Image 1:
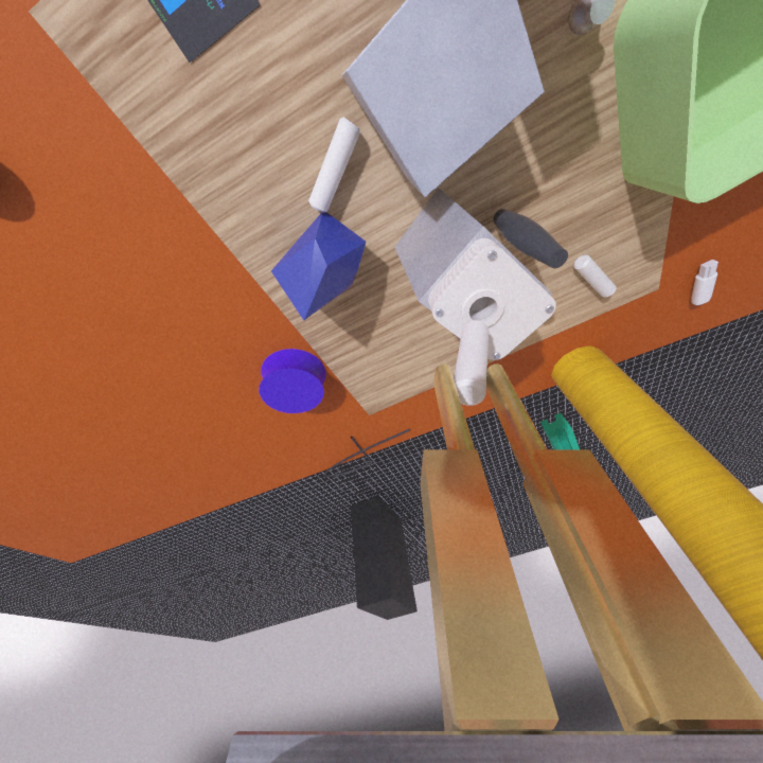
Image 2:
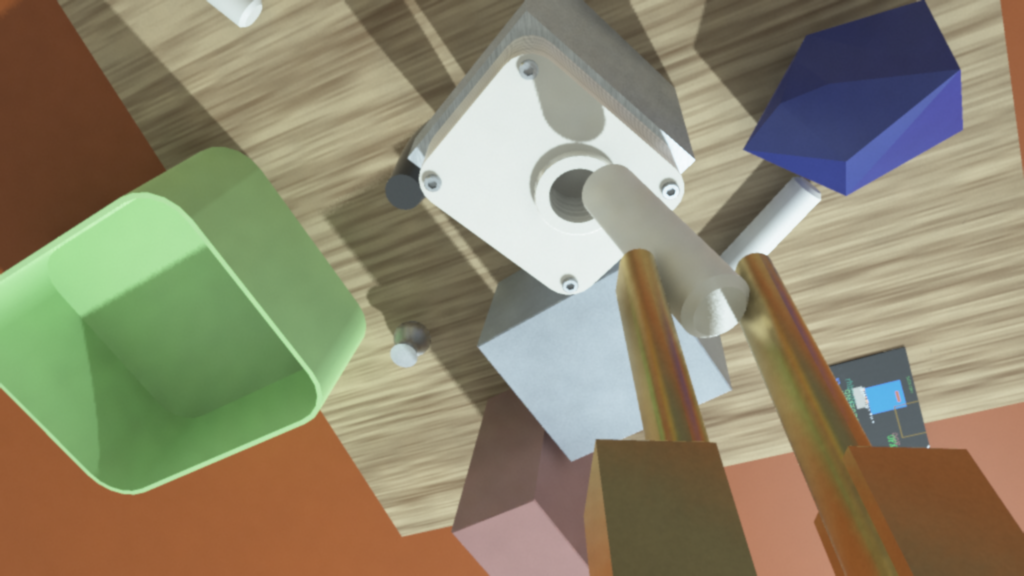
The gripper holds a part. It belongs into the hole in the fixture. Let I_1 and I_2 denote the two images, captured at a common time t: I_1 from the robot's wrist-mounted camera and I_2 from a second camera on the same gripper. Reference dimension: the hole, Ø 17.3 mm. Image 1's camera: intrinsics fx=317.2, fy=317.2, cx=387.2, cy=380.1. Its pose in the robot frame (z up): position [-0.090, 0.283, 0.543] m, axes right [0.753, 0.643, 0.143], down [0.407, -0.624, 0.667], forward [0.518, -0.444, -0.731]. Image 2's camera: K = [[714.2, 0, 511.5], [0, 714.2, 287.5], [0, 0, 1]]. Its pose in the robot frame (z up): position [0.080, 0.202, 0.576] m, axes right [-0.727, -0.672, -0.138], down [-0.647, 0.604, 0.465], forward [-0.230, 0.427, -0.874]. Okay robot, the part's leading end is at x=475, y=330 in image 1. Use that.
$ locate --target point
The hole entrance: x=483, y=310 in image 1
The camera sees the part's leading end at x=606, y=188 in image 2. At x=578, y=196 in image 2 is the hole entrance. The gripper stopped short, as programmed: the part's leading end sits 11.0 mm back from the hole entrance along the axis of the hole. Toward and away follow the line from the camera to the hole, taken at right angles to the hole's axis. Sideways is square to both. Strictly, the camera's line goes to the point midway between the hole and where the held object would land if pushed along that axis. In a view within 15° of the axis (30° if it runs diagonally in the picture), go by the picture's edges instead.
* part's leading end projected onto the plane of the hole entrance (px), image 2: x=603, y=171
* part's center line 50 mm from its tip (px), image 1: x=469, y=381
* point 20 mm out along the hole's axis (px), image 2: x=582, y=229
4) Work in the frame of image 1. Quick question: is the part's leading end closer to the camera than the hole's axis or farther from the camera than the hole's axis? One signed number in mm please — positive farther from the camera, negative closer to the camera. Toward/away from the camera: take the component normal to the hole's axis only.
+3.1
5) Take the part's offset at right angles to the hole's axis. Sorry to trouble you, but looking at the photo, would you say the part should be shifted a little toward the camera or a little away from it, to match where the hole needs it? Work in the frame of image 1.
toward
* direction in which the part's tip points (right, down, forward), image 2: [-0.27, -0.52, 0.81]
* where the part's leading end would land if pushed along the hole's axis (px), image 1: x=471, y=322
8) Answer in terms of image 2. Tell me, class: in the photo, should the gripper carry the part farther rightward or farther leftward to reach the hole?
It should carry it farther leftward.
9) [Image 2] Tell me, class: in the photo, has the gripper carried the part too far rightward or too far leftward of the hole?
It has carried it too far rightward.
